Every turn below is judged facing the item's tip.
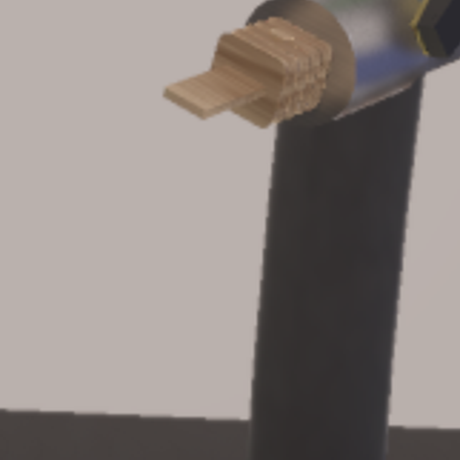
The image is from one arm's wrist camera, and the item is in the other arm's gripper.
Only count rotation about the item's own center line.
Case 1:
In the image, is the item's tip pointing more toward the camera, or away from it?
toward
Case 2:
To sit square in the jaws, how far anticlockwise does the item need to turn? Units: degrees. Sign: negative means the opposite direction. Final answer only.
22
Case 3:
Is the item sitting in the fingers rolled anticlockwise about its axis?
no
